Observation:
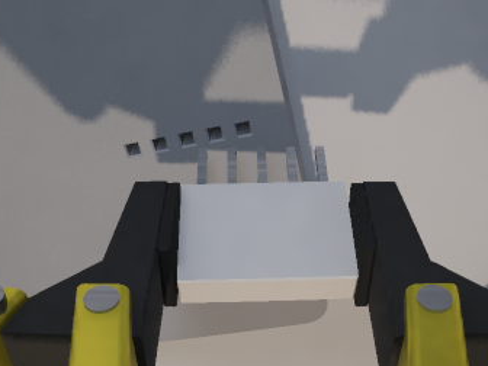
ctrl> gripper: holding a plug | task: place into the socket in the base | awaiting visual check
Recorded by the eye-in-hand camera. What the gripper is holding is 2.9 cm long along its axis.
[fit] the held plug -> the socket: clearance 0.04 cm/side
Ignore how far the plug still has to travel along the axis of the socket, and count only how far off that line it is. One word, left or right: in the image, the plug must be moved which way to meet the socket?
left

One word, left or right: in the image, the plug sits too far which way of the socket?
right

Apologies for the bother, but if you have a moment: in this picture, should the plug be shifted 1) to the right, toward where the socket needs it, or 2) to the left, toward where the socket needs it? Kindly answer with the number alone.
2

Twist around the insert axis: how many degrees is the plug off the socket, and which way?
12.5°, clockwise

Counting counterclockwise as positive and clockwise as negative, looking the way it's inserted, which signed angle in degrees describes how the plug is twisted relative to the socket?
-12.5°

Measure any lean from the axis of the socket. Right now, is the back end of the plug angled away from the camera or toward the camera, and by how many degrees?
Away from the camera, 15.4 degrees

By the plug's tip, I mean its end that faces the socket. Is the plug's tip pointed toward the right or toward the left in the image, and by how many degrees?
Toward the left, 6.3°
